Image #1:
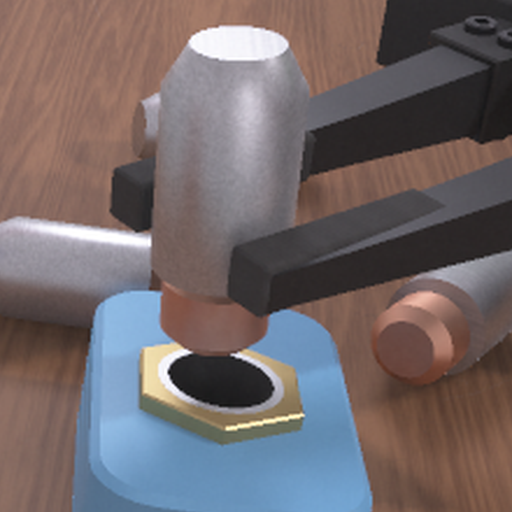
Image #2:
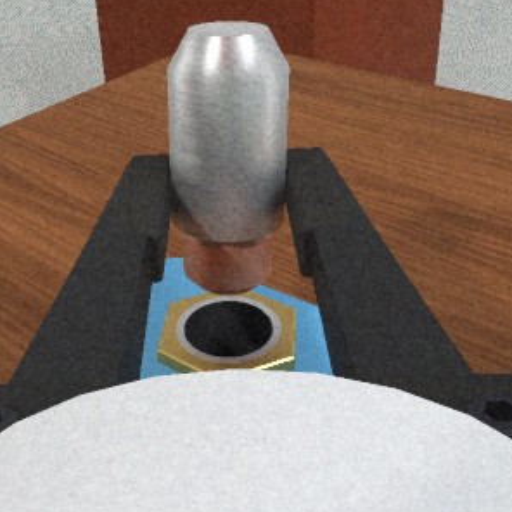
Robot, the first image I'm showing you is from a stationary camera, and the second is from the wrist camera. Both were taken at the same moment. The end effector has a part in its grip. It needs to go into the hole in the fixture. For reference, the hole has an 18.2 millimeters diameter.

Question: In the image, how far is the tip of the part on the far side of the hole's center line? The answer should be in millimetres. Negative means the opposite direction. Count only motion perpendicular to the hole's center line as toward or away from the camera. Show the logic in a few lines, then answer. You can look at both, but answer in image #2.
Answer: Image #2: tip at (227, 279), hole at (228, 327)
Image #1: tip at (212, 336), hole at (220, 379)
Let g be the gap along the axis, d the offset away from image #2's camera, and s the offset to the right in image #2
s ≈ 0.3 mm
In image #2 it looks 9.6 mm out along the axis: 0.78 g + 0.63 d = 9.6
In image #1 it looks 6.7 mm out along the axis: 0.87 g - 0.36 d + 0.34 s = 6.7
Solving: g = 9.2 mm, d = 3.9 mm
Answer: +3.9
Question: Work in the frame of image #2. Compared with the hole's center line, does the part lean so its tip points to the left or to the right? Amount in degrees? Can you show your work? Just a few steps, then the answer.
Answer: Tip at (227, 279)
50 mm back along its center line: (227, 33)
If it were straight, that would be at (217, 41)
The difference has a component of 11.0 px to the right
At about 5.74 px/mm, that's 11.0 / 5.74 = 1.9 mm
Its top leans asin(1.9 / 50) = 2° that way, so its tip points to the left
Answer: 2° left
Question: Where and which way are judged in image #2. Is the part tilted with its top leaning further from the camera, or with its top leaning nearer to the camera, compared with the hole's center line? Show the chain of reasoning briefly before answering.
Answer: Tip at (227, 279)
50 mm back along its center line: (227, 33)
If it were straight, that would be at (217, 41)
The difference has a component of 9.9 px further from the camera
At about 1.77 px/mm, that's 9.9 / 1.77 = 5.6 mm
Its top leans asin(5.6 / 50) = 6° that way, so its tip points nearer to the camera
Answer: further
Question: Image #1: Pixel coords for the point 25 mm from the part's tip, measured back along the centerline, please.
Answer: (224, 201)
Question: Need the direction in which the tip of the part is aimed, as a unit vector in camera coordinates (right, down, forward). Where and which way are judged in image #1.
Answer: [0.04, 0.83, 0.56]
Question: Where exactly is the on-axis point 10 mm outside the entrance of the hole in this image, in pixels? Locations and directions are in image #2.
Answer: (226, 288)
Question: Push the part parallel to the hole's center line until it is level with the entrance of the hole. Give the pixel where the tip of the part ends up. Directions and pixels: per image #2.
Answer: (228, 315)
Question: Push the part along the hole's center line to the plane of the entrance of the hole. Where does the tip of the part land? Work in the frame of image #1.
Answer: (202, 383)
